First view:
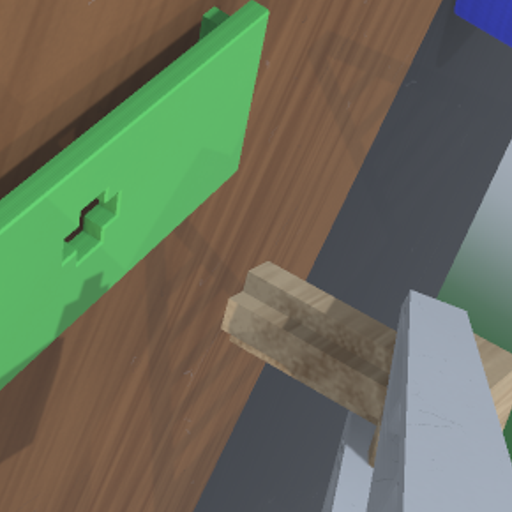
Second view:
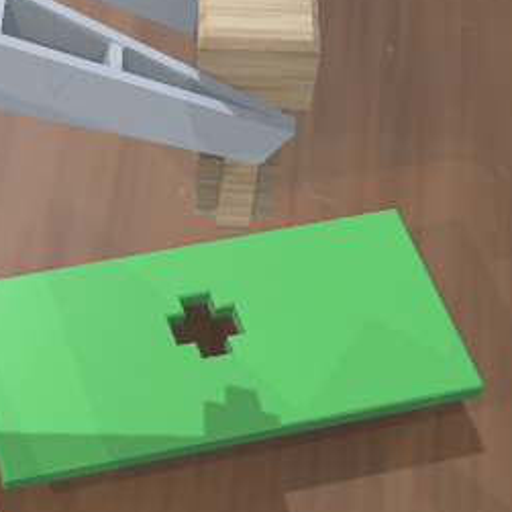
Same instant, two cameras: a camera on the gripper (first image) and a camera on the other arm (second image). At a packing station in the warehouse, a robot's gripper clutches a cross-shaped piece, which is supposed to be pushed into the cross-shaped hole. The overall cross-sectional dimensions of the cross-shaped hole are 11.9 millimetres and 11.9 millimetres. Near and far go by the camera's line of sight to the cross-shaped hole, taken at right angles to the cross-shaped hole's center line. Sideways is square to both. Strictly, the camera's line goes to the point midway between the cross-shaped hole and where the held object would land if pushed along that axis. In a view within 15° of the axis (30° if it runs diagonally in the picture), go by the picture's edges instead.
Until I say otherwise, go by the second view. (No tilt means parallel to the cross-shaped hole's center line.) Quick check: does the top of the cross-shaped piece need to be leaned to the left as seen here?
No.
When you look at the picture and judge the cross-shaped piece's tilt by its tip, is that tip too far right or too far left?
The tip is too far right.
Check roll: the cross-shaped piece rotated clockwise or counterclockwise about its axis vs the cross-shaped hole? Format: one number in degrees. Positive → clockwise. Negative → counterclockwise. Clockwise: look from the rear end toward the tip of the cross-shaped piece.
21
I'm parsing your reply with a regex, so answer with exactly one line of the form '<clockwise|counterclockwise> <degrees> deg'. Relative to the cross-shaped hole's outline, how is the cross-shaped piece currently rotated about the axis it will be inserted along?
clockwise 21 deg
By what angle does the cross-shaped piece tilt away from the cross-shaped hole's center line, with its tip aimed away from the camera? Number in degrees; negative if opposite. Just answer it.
-6
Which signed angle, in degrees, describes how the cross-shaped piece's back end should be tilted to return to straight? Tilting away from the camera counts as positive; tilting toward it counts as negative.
-6°
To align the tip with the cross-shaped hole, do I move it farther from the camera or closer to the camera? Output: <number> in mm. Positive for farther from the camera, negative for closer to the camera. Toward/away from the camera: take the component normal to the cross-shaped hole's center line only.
-4.4
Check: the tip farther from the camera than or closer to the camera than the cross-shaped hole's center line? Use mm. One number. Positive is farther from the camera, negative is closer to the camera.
4.4
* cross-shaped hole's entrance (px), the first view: [92, 227]
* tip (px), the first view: [248, 300]
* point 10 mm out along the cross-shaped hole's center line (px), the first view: [148, 264]
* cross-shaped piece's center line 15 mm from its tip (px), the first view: [338, 351]
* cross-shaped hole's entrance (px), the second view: [206, 324]
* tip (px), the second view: [231, 206]
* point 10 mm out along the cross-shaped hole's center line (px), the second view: [218, 291]
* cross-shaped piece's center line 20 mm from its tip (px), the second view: [244, 108]
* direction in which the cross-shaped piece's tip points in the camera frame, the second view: [0.06, 0.68, 0.73]
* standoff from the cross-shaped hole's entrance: 26.1 mm
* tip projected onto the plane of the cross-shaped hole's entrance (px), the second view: [200, 299]
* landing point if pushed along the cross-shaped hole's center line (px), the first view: [97, 202]
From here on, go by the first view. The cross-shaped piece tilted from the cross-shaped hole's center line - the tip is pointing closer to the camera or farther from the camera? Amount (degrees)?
9° farther
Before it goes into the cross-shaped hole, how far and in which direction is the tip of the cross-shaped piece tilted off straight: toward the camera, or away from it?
9° away from the camera
